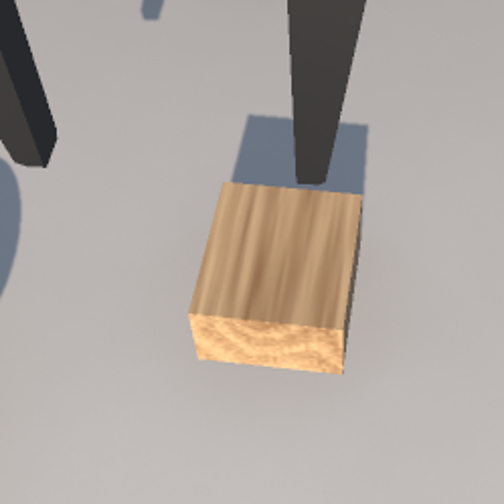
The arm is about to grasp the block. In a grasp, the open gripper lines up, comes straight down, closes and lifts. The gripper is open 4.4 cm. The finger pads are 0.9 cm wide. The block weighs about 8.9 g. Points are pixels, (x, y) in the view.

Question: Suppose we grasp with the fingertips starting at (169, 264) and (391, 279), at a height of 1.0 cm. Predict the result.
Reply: It's held firmly, and lifts cleanly.
